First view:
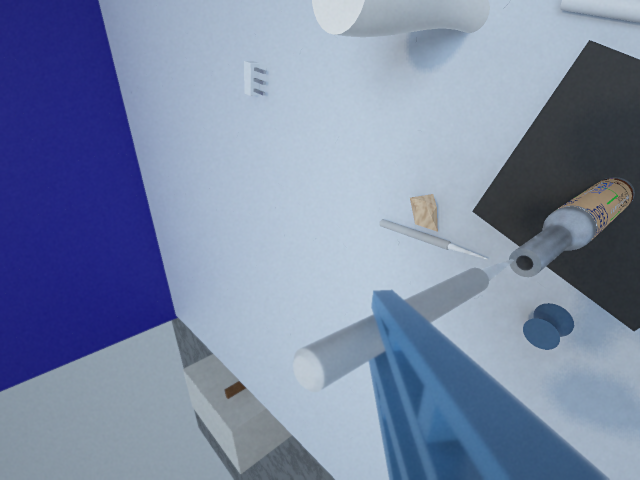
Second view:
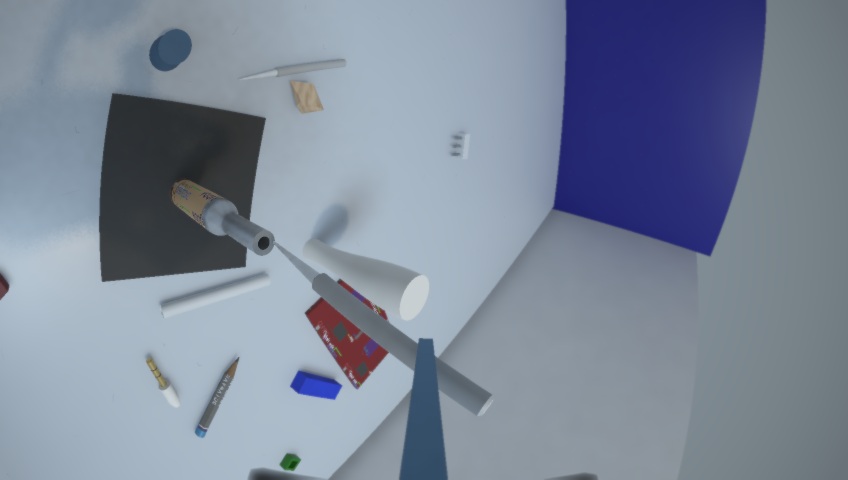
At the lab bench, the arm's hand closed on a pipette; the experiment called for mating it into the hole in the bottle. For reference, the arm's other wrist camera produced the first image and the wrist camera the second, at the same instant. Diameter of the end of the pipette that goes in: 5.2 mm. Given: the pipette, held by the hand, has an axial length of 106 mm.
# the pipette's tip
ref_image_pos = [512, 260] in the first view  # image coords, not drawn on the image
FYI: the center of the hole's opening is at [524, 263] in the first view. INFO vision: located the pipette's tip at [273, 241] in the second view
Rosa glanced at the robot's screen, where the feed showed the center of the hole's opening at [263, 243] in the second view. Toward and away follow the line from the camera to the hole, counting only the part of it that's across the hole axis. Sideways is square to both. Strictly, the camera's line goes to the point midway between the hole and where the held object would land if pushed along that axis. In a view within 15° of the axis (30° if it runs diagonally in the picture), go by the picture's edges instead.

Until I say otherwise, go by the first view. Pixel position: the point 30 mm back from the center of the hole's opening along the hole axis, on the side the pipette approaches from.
[486, 292]
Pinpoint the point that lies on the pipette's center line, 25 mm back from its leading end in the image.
[486, 274]
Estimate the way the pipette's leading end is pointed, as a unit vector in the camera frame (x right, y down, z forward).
[0.71, -0.14, 0.69]
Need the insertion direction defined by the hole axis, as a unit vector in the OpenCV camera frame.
[0.75, -0.28, 0.60]
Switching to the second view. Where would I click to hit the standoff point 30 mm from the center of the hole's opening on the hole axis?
[304, 266]
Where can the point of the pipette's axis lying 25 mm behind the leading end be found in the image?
[306, 270]
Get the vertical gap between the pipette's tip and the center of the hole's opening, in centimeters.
0.18
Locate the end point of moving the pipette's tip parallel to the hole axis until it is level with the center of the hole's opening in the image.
[270, 240]
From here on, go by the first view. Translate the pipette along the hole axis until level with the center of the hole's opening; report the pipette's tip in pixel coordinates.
[514, 258]
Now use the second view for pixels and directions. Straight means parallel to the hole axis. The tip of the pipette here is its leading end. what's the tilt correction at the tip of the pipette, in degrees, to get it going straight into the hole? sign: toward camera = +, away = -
-5.6°
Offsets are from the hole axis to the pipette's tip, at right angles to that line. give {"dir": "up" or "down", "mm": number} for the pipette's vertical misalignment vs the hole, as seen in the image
{"dir": "up", "mm": 2.6}
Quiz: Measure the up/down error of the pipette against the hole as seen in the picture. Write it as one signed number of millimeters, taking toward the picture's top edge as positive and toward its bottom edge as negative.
+2.6 mm
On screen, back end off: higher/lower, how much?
Lower, 8.5°
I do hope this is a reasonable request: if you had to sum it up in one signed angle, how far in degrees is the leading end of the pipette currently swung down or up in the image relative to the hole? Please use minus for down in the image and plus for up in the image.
+8.5°
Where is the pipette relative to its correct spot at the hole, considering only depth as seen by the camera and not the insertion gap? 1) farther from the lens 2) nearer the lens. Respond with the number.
1
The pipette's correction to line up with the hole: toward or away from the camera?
Toward
